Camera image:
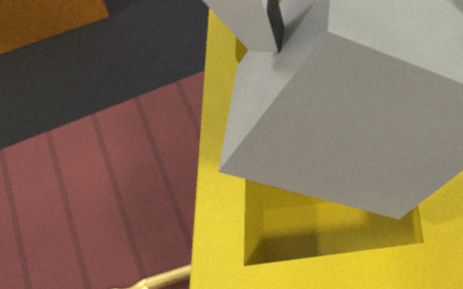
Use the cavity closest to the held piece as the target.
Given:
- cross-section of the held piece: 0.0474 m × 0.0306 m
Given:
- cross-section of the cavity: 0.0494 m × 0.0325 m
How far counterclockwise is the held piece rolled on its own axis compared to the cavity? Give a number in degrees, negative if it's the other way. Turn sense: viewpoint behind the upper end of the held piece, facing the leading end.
-7
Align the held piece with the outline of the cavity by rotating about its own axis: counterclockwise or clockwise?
counterclockwise
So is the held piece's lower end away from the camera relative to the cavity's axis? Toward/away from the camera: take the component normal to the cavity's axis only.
yes
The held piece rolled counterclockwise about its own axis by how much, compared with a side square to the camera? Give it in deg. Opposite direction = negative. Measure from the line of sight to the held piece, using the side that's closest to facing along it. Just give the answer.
32
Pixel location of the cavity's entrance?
[331, 201]
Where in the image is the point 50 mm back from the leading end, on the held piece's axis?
[425, 29]
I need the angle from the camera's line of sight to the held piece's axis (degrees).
40°
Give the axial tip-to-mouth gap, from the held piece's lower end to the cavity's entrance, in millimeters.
29.5 mm
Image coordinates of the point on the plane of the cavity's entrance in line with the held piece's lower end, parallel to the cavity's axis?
[328, 199]
